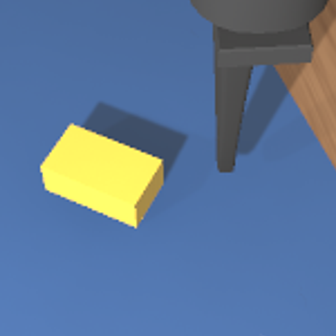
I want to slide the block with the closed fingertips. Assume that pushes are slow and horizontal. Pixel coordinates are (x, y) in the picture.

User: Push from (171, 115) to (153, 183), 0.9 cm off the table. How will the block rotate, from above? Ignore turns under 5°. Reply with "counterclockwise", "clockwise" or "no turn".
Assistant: clockwise
